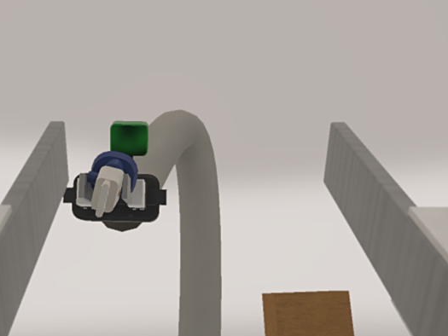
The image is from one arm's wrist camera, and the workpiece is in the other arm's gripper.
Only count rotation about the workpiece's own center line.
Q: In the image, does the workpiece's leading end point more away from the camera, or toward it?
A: toward

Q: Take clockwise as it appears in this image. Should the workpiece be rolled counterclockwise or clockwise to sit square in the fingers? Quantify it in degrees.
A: counterclockwise, 13°

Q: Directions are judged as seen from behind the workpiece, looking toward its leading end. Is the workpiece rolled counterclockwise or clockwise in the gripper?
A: counterclockwise
